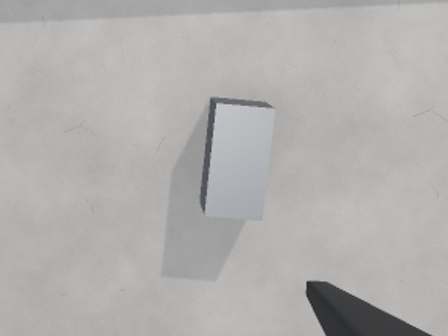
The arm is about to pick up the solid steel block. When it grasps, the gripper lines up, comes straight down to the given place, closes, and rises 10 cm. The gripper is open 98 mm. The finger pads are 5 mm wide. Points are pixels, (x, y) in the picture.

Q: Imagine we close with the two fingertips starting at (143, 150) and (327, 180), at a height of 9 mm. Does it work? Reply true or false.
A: true
